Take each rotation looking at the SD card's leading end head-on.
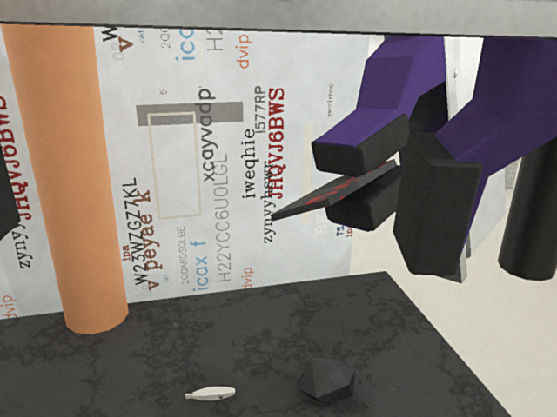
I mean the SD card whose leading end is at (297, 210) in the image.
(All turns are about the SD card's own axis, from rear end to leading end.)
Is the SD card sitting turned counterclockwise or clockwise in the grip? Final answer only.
counterclockwise
